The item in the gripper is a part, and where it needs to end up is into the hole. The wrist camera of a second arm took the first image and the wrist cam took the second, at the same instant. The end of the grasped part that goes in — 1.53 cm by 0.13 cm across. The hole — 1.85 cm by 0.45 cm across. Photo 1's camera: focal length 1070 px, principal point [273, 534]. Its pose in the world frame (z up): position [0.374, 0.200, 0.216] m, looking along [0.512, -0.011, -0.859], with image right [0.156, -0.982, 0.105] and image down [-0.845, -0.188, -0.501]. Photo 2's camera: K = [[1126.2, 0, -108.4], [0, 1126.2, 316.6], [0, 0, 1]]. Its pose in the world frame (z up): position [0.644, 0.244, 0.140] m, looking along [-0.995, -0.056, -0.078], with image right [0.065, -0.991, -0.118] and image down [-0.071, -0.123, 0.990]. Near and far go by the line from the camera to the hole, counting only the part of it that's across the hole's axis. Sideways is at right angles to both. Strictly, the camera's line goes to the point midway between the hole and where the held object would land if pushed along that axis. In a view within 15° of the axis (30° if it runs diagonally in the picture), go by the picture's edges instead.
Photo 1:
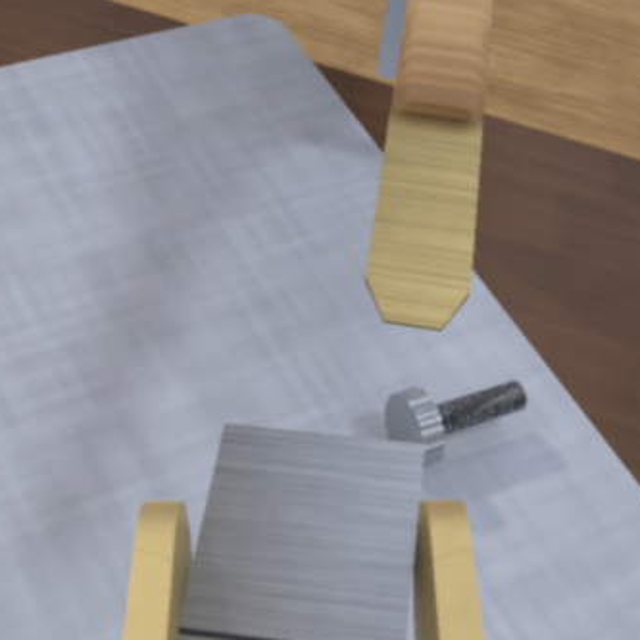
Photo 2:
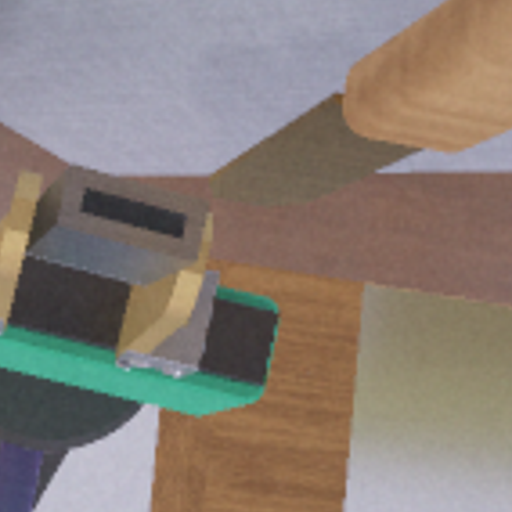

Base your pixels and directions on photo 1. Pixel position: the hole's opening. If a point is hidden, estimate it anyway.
[323, 461]
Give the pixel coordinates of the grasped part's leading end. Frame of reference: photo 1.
[412, 325]
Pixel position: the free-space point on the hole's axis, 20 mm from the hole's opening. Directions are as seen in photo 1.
[341, 347]
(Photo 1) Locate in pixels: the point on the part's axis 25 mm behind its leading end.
[425, 208]
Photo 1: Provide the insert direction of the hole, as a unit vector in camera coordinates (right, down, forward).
[-0.15, 0.83, -0.54]
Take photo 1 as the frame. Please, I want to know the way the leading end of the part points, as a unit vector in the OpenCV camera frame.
[-0.15, 0.83, -0.54]
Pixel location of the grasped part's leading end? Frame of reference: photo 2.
[239, 200]
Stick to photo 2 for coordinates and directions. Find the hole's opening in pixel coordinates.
[133, 213]
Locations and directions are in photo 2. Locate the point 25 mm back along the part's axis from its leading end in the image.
[312, 159]
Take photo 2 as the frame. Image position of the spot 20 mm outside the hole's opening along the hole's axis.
[170, 187]
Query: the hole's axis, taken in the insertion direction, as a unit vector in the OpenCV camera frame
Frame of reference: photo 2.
[-0.07, 0.10, 0.99]
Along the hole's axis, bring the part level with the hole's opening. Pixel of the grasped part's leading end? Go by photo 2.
[185, 230]
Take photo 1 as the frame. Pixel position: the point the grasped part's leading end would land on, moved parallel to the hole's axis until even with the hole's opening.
[396, 466]
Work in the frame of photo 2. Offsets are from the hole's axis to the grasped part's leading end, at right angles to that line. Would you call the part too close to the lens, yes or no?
No
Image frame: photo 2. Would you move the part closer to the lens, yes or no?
Yes
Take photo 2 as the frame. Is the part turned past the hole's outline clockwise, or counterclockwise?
counterclockwise
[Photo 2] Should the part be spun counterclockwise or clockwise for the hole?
Clockwise
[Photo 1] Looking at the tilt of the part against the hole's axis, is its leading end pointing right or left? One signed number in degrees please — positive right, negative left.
0
